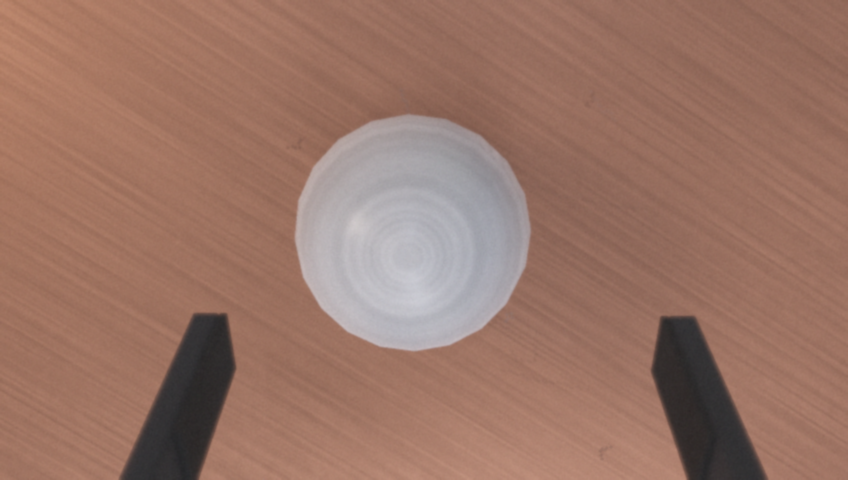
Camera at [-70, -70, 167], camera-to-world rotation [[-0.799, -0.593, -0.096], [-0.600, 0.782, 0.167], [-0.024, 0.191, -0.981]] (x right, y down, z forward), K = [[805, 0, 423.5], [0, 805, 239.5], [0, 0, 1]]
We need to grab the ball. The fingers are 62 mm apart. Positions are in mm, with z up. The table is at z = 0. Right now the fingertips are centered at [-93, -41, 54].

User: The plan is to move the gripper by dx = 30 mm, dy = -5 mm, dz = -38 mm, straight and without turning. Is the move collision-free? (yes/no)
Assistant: no

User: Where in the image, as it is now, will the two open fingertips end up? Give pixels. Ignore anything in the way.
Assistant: [166, 163] and [494, 163]

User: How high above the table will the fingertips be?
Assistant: 16 mm
